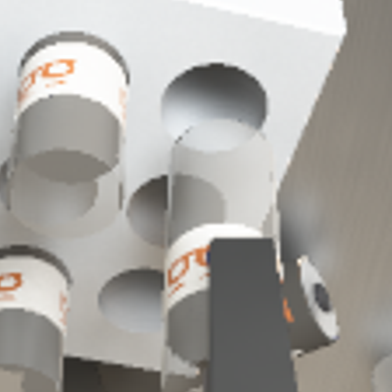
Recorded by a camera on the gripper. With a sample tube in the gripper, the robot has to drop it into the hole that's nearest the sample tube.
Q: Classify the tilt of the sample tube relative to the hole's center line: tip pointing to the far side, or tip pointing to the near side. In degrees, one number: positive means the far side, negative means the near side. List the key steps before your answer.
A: If it were straight, the sample tube would be seen about 39° from end-on
It's seen about 38° from end-on
Its rear end leans 39 - 38 = 1° to the near side, so its tip points to the far side
Answer: 1

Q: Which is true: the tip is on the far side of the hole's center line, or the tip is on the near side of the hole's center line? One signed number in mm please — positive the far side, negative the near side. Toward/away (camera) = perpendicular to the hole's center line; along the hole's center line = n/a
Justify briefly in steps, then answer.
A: Tip at (221, 157), hole at (213, 108)
Gap along the axis ≈ 6.5 mm
Pushed straight in, it lands at (219, 128)
Its miss has a component of 20.3 px to the far side
Scale that way ≈ 5.7 px/mm
Offset = 20.3 / 5.7 = 3.6 mm
Answer: 3.6
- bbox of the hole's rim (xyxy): [160, 63, 268, 151]
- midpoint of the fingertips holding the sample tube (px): (236, 298)
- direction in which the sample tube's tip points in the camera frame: [0.03, -0.72, 0.69]
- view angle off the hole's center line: 37°
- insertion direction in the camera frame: [0.00, -0.73, 0.68]
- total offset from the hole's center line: 3.6 mm
